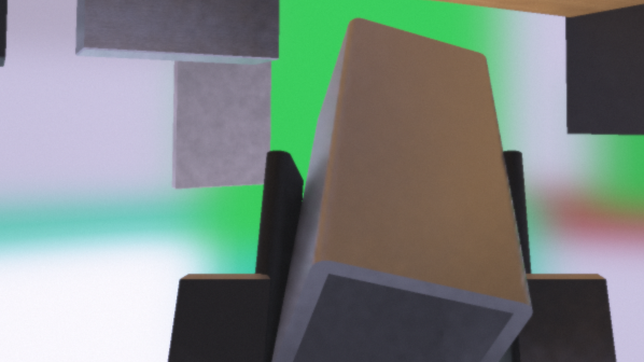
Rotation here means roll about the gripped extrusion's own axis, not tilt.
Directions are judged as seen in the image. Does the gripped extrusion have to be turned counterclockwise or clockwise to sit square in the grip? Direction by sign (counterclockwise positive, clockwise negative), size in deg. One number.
18.6
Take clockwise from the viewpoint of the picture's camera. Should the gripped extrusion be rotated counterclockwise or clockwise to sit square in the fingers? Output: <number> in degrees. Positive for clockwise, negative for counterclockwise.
-18.6
